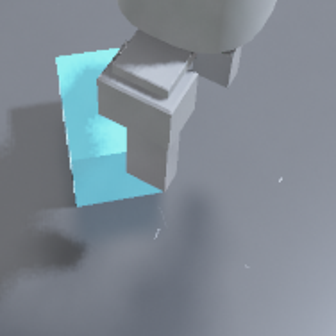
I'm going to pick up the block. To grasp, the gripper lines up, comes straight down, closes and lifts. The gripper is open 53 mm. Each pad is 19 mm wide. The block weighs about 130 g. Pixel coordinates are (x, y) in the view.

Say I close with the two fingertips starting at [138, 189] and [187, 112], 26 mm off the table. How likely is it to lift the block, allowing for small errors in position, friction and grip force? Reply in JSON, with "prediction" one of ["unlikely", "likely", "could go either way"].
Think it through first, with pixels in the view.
Way in: clear.
The fingers overlap it by 22 mm from their tips.
They meet a corner or a slope.
That's too steep for friction to hold.
Answer: {"prediction": "unlikely"}
